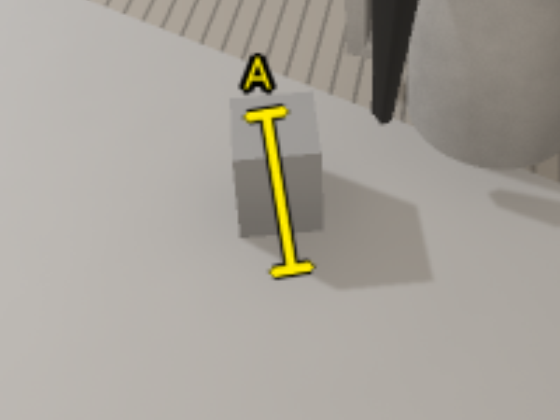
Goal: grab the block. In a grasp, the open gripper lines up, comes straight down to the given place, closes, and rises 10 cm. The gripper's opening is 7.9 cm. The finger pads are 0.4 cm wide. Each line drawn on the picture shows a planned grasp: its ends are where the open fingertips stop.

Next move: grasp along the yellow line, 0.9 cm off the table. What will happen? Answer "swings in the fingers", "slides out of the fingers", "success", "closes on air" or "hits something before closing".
success
